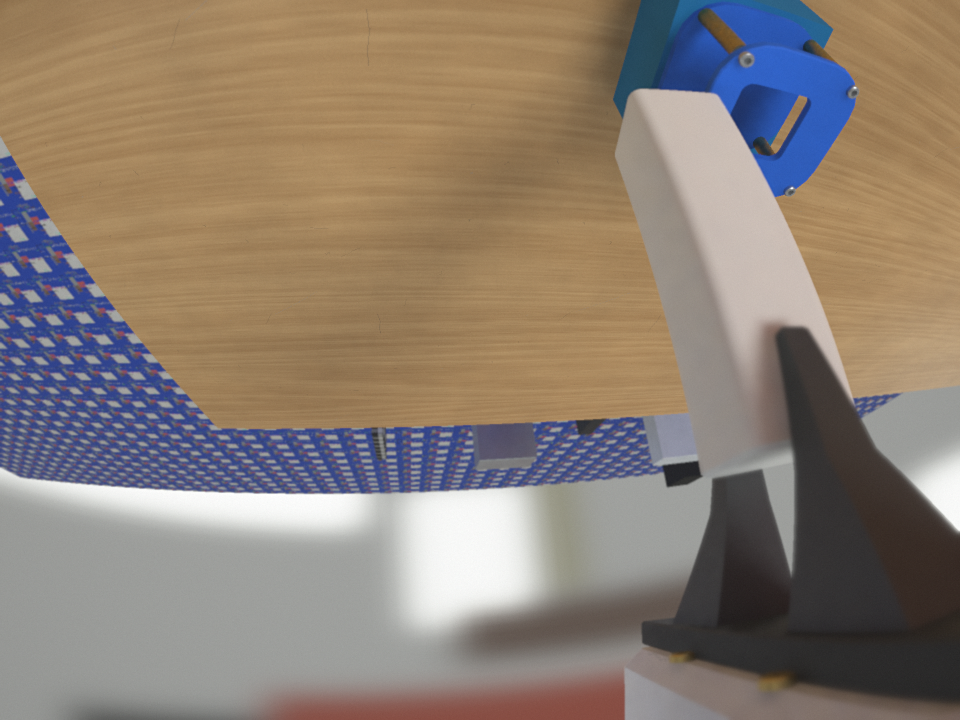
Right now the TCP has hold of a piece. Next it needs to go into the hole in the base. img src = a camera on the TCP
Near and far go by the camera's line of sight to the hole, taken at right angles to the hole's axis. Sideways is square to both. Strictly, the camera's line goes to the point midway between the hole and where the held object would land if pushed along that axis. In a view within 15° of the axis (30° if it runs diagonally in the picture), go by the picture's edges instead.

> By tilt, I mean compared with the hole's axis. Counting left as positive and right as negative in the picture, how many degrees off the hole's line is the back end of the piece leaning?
3°
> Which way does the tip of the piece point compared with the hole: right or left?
Right
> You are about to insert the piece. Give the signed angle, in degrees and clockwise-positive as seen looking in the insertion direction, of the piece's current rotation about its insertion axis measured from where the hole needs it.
-6°
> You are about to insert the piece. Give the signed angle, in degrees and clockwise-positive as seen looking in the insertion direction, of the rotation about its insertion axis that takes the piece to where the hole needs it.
+6°
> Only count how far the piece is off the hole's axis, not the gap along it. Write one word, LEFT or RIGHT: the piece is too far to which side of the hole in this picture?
LEFT
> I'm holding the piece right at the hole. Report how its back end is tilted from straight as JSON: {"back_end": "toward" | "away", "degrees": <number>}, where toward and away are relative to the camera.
{"back_end": "away", "degrees": 3}
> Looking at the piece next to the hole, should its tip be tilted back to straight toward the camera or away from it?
Its tip should be tilted back away from the camera.
